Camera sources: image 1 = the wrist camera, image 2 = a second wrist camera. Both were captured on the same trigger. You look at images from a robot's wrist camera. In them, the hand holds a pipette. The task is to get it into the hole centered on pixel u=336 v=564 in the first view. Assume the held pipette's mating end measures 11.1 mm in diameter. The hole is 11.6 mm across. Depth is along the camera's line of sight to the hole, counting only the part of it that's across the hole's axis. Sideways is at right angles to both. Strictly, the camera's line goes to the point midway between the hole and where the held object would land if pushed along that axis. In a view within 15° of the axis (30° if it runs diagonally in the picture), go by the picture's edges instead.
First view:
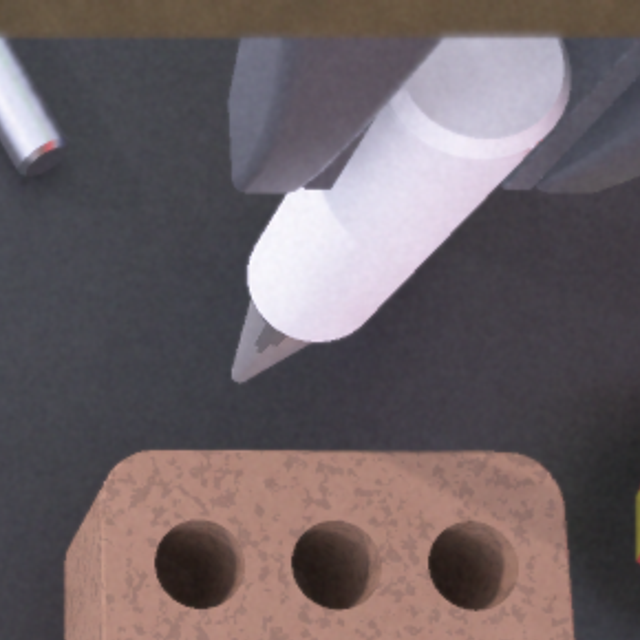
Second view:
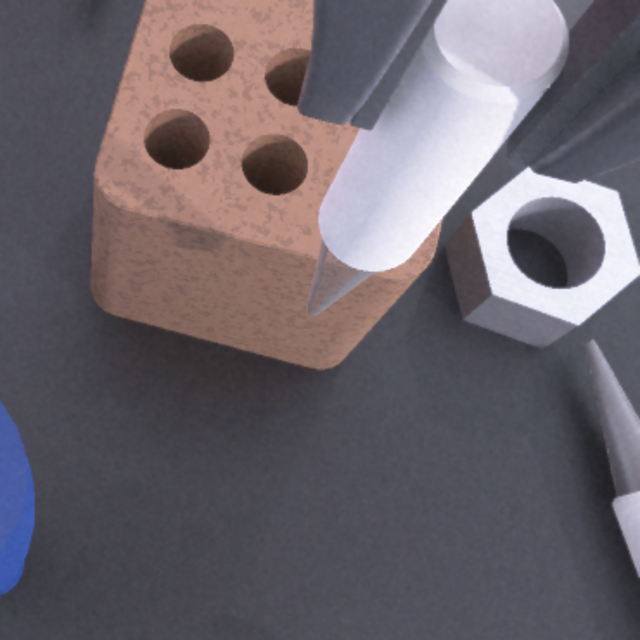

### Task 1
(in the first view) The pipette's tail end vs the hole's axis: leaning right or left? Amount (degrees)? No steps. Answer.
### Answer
0 deg
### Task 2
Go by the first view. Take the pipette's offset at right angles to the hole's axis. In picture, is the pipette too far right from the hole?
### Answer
No
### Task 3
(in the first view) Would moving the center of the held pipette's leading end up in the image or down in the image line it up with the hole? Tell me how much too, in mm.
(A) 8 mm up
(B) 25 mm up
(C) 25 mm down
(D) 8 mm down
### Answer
C
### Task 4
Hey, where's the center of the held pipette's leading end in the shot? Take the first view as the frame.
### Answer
(239, 374)
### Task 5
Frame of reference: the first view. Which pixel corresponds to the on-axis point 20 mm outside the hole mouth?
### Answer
(388, 539)
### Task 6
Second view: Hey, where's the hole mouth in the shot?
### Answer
(274, 164)
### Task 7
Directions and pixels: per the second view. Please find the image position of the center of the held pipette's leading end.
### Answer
(313, 309)
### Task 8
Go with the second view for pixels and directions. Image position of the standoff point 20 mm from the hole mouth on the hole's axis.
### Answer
(299, 102)
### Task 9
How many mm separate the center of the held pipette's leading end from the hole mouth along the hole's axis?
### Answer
2 mm
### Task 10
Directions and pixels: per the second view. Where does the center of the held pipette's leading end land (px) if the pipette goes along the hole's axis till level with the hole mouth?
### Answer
(310, 312)
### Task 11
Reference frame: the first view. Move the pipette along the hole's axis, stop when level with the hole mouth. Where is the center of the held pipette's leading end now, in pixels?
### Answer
(236, 378)
